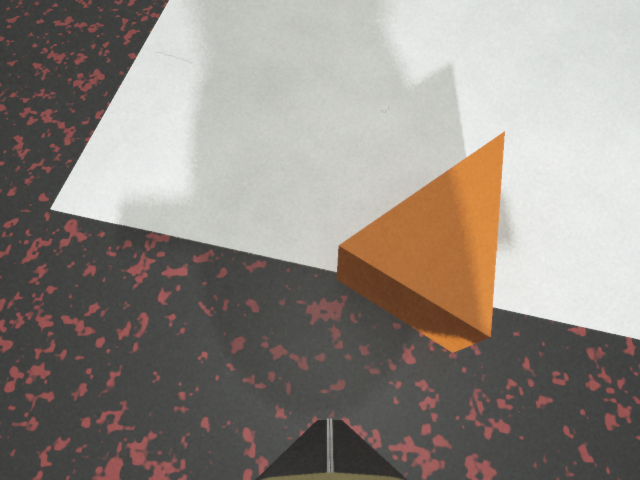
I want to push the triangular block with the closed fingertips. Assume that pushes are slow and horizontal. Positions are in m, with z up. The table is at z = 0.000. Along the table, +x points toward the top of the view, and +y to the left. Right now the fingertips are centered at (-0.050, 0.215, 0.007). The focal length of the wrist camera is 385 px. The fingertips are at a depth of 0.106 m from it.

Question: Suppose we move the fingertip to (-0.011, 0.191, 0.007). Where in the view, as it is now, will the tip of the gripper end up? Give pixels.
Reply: (407, 288)

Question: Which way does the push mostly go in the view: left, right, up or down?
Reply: up

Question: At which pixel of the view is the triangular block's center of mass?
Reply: (431, 250)

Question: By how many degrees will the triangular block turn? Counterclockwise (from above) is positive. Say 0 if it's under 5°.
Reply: 0

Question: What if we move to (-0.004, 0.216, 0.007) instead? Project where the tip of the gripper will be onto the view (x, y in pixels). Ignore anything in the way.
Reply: (327, 270)

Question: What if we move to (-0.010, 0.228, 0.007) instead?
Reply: (289, 285)

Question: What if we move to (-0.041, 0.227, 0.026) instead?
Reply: (281, 389)
